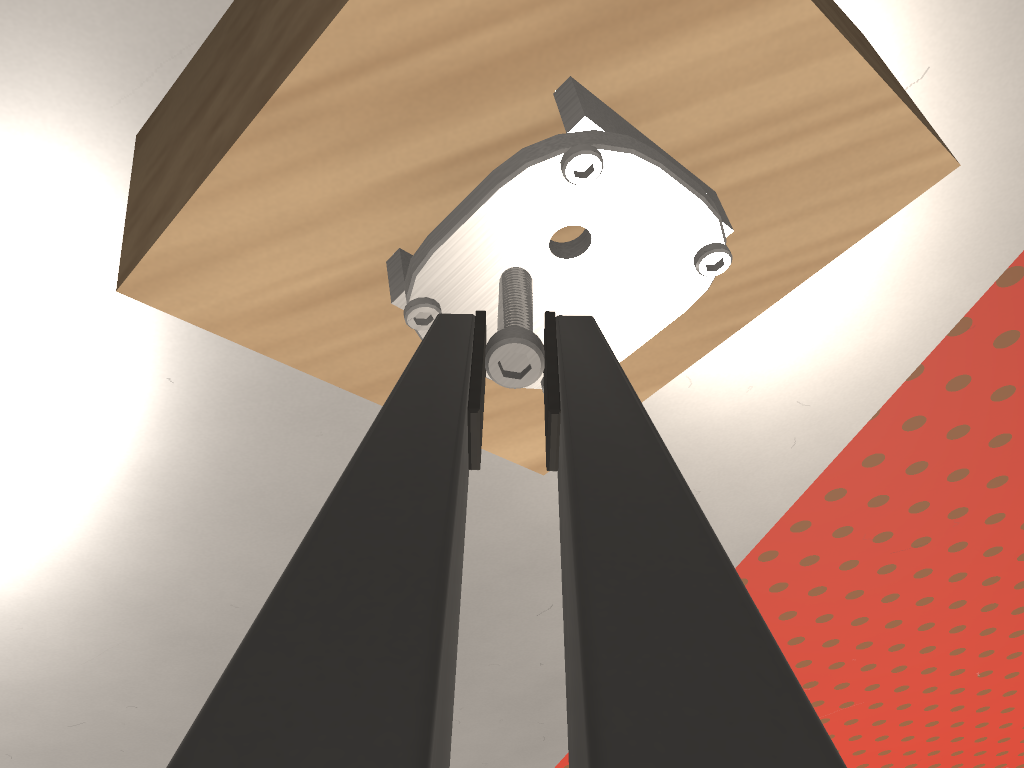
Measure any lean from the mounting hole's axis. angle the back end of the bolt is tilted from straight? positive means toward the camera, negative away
+18°
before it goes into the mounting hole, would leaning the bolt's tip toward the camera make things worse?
no
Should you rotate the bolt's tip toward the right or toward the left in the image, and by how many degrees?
Toward the left, 6°
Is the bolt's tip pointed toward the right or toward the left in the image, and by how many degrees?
Toward the right, 6°
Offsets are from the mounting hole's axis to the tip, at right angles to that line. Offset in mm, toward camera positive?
2.6 mm
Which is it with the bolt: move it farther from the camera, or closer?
Move it farther from the camera, 2.6 mm.
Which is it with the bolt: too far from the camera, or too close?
Too close to the camera, 2.6 mm.
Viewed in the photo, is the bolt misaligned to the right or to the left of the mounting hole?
Left
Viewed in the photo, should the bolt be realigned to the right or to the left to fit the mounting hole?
Right
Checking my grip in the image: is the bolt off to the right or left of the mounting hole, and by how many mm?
Left, 7.6 mm
